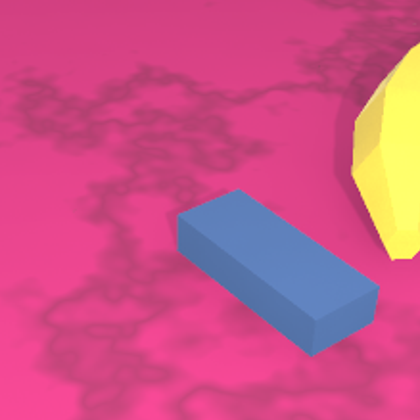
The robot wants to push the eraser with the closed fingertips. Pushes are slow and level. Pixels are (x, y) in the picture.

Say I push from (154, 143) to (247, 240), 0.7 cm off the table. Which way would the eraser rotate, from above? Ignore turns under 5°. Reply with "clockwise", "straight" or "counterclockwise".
straight
